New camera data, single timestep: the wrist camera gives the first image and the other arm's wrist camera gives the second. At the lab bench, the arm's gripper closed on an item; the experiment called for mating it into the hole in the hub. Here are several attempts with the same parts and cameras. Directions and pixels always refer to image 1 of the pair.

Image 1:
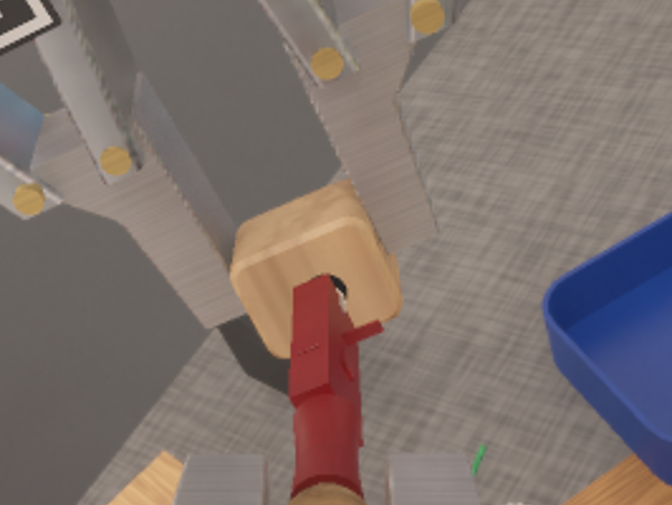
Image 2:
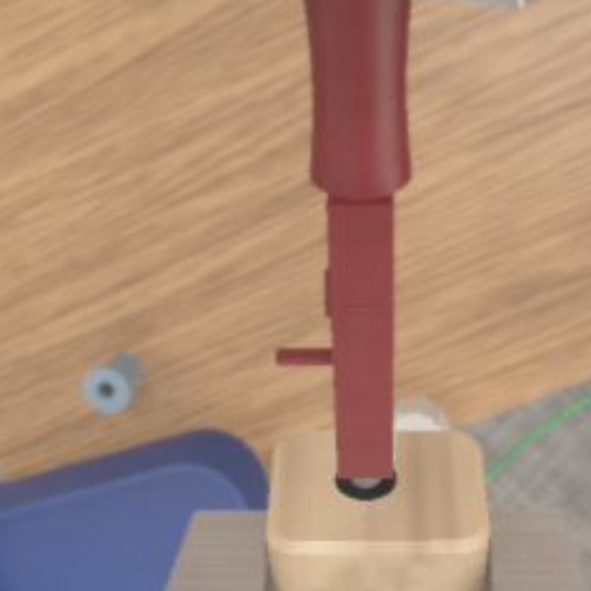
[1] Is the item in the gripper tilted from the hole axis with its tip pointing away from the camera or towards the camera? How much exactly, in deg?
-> 0°
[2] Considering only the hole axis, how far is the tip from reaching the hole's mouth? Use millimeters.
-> 0.1 mm

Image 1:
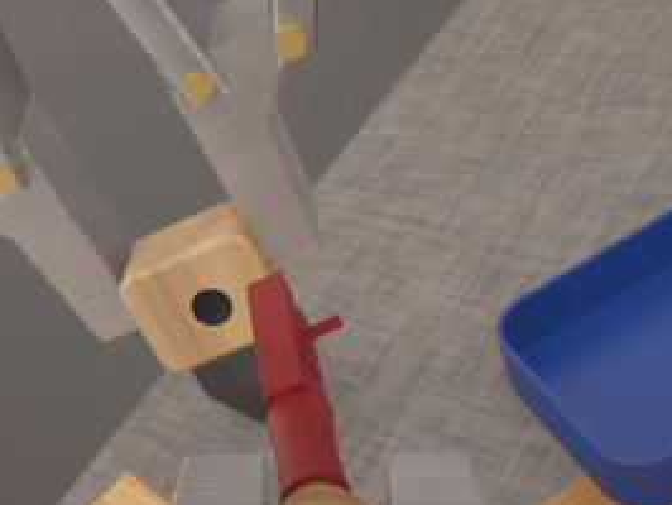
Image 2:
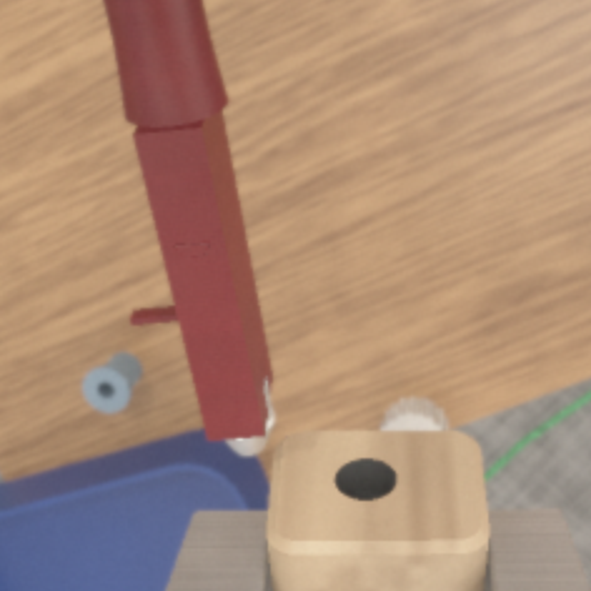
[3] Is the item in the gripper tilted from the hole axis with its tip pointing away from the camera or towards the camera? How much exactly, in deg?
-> Towards, 1°
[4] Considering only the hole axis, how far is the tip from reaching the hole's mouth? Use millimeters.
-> 5.4 mm
